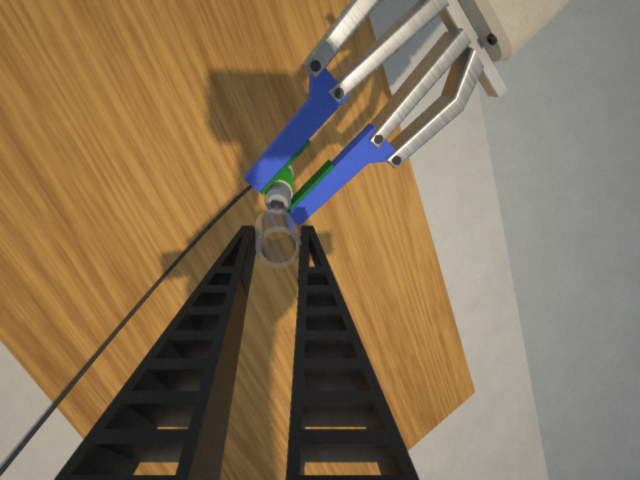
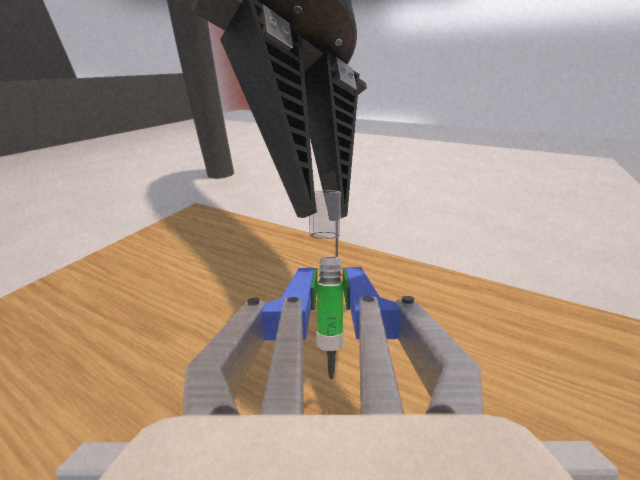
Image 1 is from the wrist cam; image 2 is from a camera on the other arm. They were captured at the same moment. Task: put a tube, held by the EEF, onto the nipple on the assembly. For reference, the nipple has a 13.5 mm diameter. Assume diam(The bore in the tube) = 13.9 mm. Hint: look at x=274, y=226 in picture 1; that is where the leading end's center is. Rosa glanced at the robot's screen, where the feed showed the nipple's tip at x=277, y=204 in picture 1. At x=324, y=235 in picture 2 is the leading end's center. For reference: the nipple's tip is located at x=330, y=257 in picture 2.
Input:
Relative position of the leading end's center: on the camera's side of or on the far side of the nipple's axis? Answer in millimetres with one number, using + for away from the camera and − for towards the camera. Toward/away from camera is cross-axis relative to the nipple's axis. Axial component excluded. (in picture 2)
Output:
4.8
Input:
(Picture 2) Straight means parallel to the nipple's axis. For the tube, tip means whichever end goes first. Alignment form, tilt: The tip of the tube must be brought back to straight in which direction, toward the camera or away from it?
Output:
The tip must be brought back 10.1° toward the camera.
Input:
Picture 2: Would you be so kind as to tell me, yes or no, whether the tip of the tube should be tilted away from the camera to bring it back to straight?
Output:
No
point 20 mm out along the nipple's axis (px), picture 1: x=275, y=222
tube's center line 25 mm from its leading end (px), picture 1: x=278, y=247
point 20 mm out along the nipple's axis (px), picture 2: x=330, y=223
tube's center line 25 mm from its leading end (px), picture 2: x=324, y=192
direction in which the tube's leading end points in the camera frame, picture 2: [0.00, 0.97, 0.25]
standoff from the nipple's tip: 12.8 mm
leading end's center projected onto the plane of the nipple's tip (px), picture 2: x=324, y=256
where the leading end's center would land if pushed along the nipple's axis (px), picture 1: x=276, y=214
